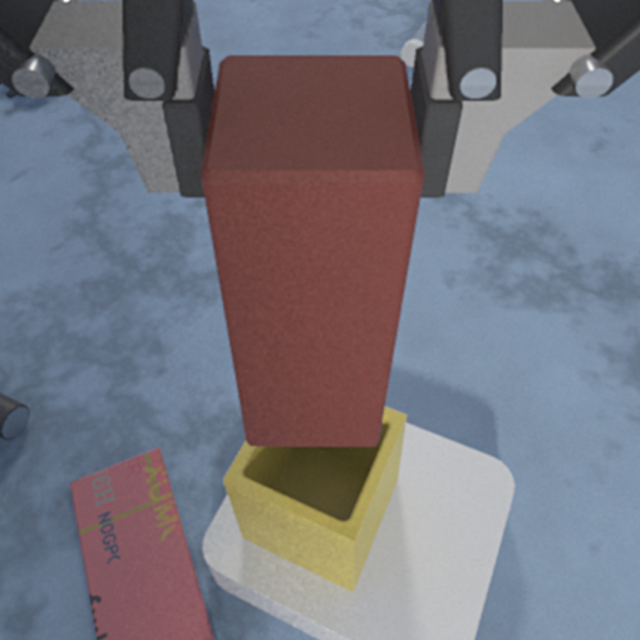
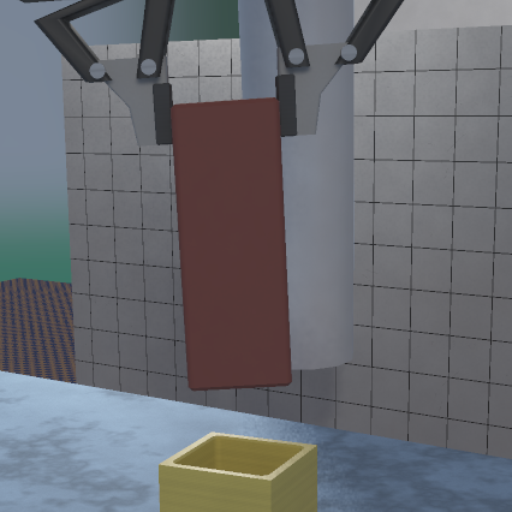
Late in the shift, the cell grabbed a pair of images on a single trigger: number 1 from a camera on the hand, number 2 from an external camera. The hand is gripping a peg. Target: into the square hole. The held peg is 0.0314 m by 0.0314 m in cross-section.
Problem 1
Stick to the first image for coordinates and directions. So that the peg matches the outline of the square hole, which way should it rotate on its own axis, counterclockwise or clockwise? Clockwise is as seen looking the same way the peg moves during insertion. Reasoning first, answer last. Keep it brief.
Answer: Across its tip, its midline runs from [254, 389] to [370, 389]
Matched to the square hole, that would run from [261, 367] to [366, 411]
So it's rolled about 25° counterclockwise
=> Clockwise
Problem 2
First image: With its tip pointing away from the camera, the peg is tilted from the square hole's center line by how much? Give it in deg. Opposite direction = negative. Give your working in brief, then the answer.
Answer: If it were straight, the peg would be seen about 31° from end-on
It's seen about 30° from end-on
Its back end leans 31 - 30 = 1° closer to the camera, so its tip points farther from the camera
=> 1
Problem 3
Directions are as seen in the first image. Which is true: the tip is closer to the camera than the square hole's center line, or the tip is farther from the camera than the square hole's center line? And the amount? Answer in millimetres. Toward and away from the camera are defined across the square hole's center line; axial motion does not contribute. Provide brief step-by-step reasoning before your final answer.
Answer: The first image: tip at [312, 389], square hole at [317, 446]
The second image: tip at [239, 377], square hole at [239, 454]
Let g be the gap along the axis, d the offset away from the first image's camera, and s the offset to the right in the first image
s ≈ -0.2 mm
In the first image it looks 13.7 mm out along the axis: 0.44 g + 0.9 d = 13.7
In the second image it looks 24.0 mm out along the axis: 0.95 g - 0.31 d - 0.02 s = 24.0
Solving: g = 26.1 mm, d = 2.5 mm
=> 2.5 mm farther
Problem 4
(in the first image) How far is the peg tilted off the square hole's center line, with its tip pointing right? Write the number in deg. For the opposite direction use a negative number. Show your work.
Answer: Tip at [312, 389]
50 mm back along its center line: [312, 258]
If it were straight, that would be at [302, 254]
The difference has a component of 9.9 px right
At about 5.18 px/mm, that's 9.9 / 5.18 = 1.9 mm
Its back end leans asin(1.9 / 50) = 2° that way, so its tip points left
=> -2
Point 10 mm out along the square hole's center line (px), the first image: [316, 429]
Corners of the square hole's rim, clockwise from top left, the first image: [292, 380], [391, 420], [347, 523], [239, 473]
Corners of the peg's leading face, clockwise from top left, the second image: [194, 370], [283, 365], [288, 386], [192, 391]
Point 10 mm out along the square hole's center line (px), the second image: [238, 424]
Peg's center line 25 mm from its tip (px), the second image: [235, 298]
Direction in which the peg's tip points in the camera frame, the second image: [0.07, 0.98, 0.21]
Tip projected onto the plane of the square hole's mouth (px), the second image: [240, 456]
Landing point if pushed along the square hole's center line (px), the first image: [316, 438]
